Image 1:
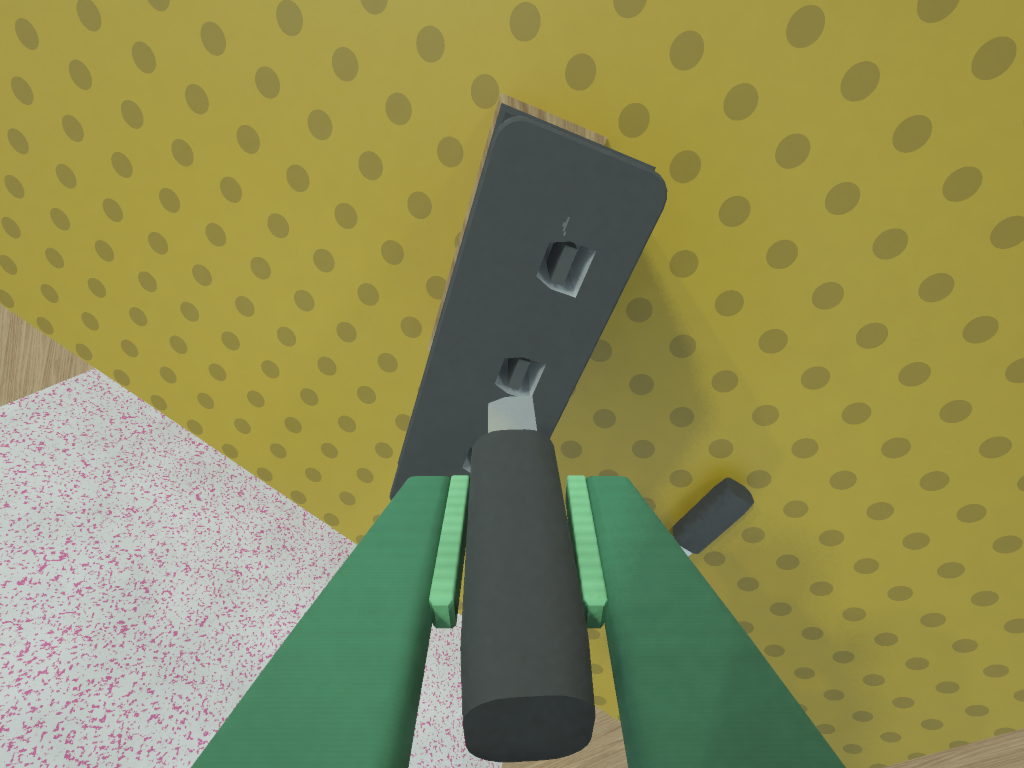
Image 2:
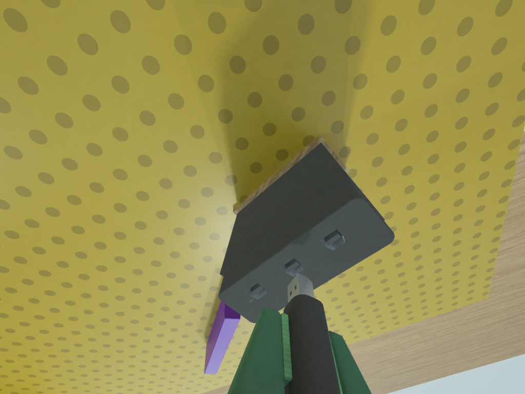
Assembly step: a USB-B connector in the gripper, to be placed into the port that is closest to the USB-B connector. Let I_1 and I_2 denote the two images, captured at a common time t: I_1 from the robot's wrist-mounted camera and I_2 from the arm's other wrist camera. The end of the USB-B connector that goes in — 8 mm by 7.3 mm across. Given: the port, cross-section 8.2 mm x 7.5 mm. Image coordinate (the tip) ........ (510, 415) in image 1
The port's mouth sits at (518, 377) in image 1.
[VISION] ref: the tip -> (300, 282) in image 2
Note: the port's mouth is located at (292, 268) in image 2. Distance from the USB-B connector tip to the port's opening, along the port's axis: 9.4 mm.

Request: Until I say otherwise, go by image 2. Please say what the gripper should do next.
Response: Turn the USB-B connector 20 degrees clockwise, as seen from its back end. Shift the USB-B connector 2.5 mm left and 0.8 mm away from the camera. Then guide it straight in.
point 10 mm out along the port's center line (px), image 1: (519, 407)
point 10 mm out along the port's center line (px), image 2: (294, 286)
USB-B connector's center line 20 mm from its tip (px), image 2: (305, 329)
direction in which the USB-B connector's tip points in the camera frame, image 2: [0.06, -0.41, 0.91]
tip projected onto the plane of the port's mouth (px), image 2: (298, 266)
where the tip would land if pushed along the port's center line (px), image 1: (510, 386)
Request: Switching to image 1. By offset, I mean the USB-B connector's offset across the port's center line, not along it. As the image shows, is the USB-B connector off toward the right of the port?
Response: No
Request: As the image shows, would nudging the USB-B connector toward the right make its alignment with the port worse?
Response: No
